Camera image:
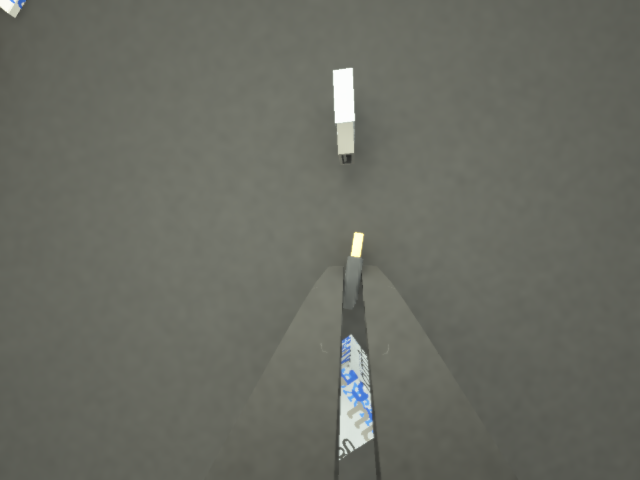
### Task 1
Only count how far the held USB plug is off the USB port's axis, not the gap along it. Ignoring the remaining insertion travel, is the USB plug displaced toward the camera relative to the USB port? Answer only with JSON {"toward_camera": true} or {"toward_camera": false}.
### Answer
{"toward_camera": false}
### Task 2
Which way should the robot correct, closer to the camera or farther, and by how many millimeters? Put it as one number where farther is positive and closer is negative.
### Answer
-6.1 mm
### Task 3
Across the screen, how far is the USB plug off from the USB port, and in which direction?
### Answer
4.5 mm to the right
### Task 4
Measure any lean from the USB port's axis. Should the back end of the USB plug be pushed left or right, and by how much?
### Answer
Right, 11°
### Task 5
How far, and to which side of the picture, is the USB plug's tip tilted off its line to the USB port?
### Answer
11° to the right
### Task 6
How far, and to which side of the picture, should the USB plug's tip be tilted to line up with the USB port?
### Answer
11° to the left
